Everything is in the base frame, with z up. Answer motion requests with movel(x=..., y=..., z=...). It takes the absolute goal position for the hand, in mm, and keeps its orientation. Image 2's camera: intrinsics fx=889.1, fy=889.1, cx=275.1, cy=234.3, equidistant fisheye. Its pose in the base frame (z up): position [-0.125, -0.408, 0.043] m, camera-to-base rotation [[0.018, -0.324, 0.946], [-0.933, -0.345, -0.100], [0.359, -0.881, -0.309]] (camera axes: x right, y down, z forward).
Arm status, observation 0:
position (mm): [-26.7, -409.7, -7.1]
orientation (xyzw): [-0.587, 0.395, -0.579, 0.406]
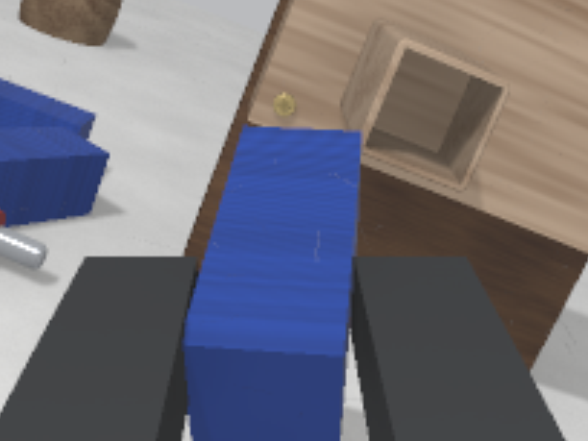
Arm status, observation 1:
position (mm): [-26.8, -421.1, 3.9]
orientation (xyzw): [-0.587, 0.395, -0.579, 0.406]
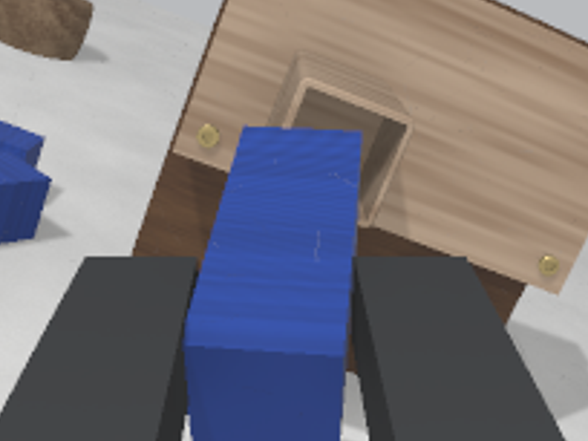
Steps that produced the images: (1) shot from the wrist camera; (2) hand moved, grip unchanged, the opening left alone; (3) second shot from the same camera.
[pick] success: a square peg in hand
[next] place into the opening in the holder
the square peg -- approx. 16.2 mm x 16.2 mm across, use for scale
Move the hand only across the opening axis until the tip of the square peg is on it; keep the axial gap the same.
movel(x=-26.7, y=-426.3, z=6.4)

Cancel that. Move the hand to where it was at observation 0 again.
movel(x=-26.7, y=-409.7, z=-7.1)
